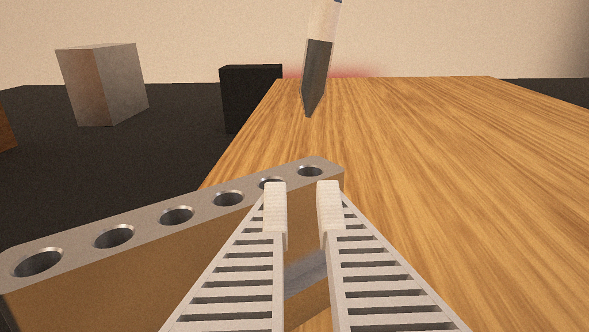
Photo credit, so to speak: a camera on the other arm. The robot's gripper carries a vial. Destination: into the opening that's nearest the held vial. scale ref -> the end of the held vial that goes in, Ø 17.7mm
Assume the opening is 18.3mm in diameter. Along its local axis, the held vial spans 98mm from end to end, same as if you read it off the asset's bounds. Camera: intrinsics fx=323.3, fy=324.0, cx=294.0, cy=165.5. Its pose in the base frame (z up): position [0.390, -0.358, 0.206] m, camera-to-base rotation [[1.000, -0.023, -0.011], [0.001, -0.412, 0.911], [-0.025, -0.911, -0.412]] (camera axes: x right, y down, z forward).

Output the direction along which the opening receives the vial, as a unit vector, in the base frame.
[0.00, 0.00, -1.00]
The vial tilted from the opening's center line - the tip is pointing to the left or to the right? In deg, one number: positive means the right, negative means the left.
-10
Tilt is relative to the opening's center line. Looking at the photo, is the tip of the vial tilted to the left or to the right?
To the left.
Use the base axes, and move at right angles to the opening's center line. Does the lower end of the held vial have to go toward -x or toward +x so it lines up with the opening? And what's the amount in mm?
+x, 1.0 mm
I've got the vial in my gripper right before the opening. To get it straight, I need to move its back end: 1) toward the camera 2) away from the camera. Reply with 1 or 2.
1
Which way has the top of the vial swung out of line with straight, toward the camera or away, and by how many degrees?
Away from the camera, 2°
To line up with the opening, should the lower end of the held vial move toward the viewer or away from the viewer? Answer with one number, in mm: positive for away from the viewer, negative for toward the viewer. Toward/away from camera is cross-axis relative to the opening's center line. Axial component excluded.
1.6
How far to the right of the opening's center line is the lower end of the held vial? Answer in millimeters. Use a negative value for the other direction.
-1.0
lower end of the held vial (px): (308,116)
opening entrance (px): (309,170)
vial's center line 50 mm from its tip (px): (321,37)
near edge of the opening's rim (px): (310,175)
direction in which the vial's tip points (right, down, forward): [-0.14, 0.92, 0.38]
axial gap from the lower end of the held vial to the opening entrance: 40.5 mm
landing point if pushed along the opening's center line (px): (308,171)
